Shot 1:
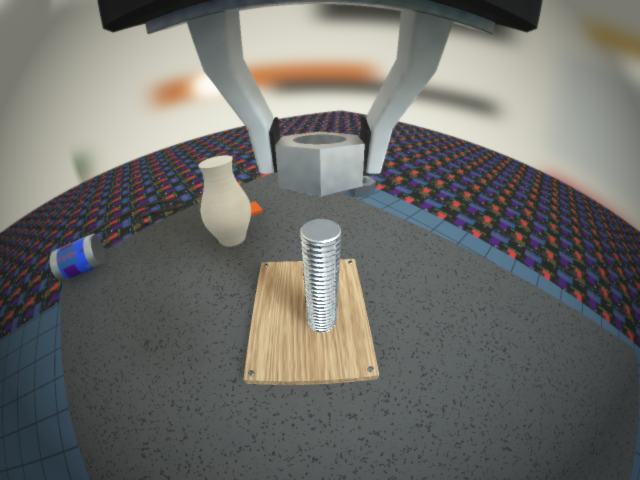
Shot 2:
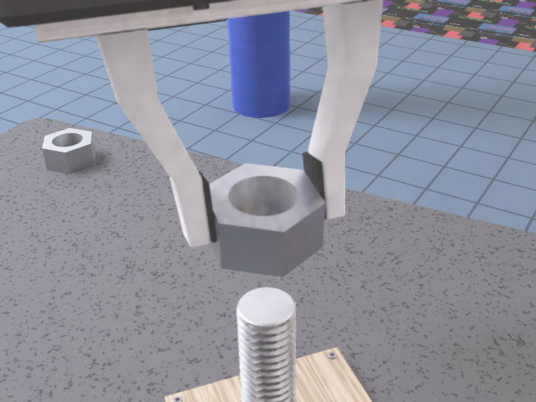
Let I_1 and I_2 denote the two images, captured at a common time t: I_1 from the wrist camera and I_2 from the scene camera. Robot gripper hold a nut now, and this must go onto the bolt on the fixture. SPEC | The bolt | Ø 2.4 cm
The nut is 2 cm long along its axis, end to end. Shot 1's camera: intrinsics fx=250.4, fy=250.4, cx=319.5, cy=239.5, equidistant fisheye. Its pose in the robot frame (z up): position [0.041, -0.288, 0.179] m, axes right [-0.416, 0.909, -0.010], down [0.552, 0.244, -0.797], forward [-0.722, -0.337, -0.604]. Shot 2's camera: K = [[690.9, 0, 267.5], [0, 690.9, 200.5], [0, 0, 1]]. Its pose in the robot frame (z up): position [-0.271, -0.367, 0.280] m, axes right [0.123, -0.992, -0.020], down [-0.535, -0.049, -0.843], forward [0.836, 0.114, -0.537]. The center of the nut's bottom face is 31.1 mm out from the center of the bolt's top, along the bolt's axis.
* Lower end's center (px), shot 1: (320, 179)
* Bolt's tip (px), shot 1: (320, 229)
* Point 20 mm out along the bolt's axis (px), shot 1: (320, 197)
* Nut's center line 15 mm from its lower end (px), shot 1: (319, 149)
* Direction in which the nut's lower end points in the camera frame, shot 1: [0.02, 0.83, 0.56]
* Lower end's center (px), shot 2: (263, 239)
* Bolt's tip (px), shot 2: (266, 305)
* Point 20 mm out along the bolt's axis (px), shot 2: (264, 264)
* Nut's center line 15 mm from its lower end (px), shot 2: (263, 207)
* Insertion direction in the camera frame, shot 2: [0.02, 0.84, 0.54]
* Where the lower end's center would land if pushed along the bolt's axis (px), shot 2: (265, 303)
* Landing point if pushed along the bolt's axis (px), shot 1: (320, 230)
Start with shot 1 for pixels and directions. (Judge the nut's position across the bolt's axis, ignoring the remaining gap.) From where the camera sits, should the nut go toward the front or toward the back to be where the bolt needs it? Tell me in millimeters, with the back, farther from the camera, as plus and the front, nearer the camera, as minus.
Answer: +1 mm
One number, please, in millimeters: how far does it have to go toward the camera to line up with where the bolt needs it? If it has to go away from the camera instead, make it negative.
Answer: -1 mm
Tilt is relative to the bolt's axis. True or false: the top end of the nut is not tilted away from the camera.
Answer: False
